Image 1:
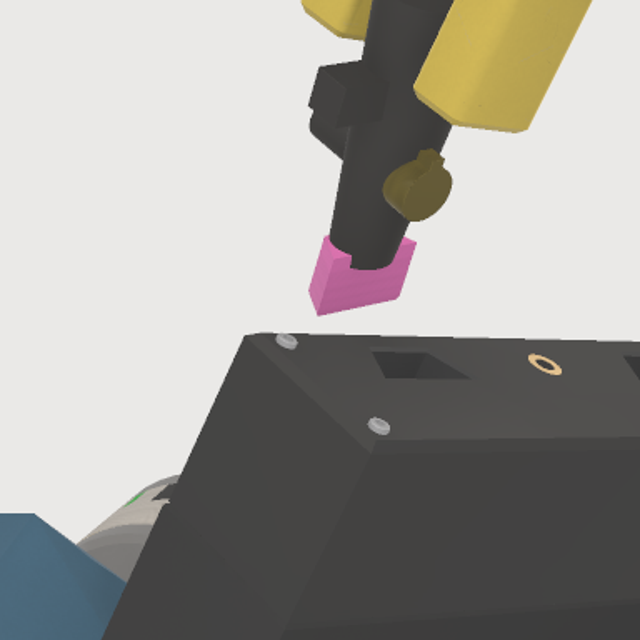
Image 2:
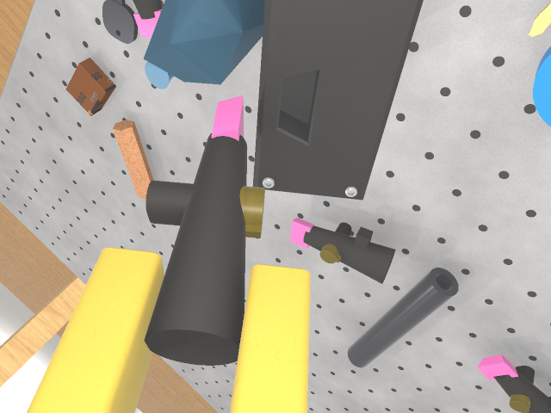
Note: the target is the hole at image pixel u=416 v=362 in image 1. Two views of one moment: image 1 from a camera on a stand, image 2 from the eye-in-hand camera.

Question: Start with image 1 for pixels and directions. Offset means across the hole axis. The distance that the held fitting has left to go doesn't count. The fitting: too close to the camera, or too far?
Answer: Too far

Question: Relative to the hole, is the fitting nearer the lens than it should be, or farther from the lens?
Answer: Farther

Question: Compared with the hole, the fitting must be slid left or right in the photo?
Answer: Right

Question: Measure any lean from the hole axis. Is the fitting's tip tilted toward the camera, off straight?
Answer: No.

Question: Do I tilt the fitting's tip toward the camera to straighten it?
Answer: Yes.

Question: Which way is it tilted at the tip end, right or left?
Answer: right

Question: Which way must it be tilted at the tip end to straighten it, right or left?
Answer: left
